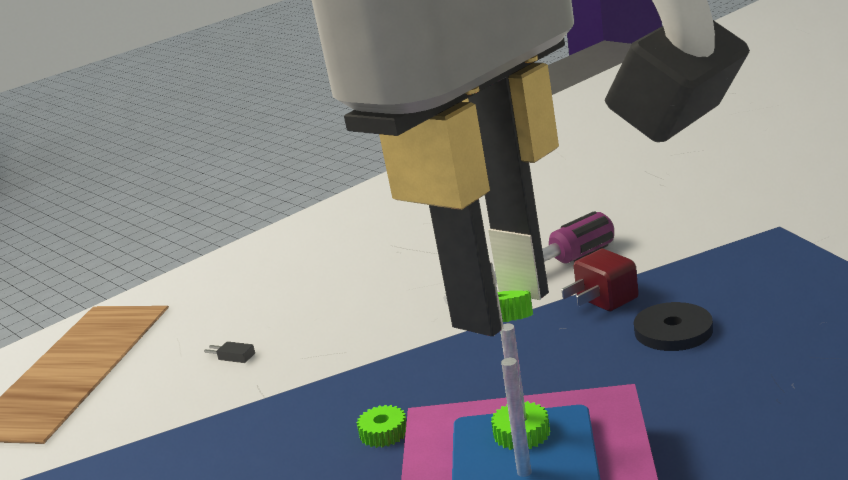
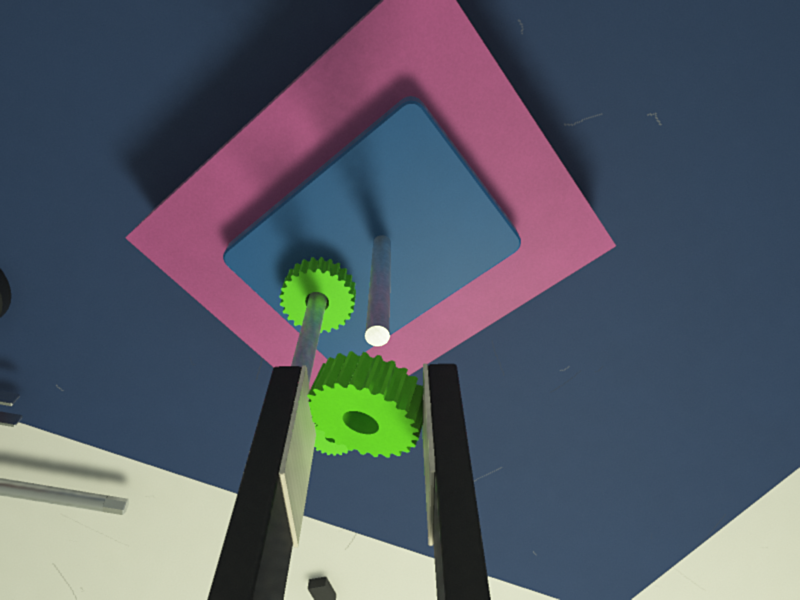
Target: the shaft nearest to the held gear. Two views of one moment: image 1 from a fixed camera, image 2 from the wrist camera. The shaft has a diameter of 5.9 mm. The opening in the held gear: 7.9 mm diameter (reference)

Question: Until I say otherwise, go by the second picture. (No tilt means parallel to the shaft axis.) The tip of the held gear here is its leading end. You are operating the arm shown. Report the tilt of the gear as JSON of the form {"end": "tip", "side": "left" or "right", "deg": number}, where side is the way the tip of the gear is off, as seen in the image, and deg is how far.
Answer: {"end": "tip", "side": "right", "deg": 15}
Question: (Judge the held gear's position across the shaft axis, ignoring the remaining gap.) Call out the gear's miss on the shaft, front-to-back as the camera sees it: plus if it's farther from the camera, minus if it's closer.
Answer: +0.9 mm
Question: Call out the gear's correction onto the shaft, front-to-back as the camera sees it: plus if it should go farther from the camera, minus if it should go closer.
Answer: -0.9 mm
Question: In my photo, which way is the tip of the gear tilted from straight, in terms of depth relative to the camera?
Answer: Toward the camera
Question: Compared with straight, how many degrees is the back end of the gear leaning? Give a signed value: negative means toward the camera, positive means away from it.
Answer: +14°
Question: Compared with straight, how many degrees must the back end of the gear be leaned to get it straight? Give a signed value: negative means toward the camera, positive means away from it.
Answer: -14°
